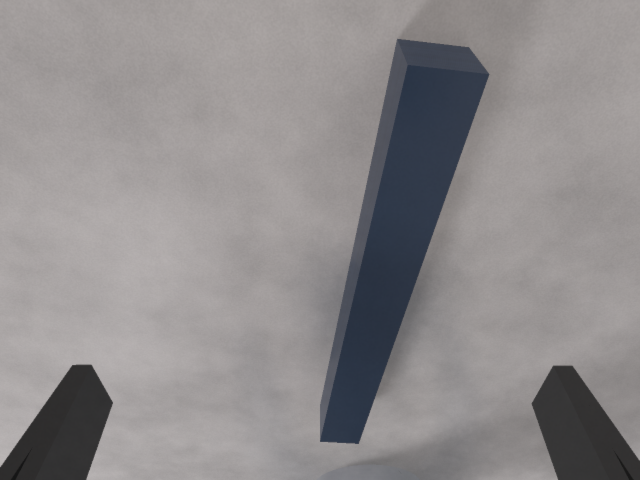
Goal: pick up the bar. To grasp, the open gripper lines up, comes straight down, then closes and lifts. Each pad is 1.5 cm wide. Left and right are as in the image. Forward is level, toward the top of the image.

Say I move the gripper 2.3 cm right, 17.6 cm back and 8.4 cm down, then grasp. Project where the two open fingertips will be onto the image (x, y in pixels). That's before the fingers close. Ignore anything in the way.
(278, 421) and (438, 421)

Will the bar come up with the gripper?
Yes
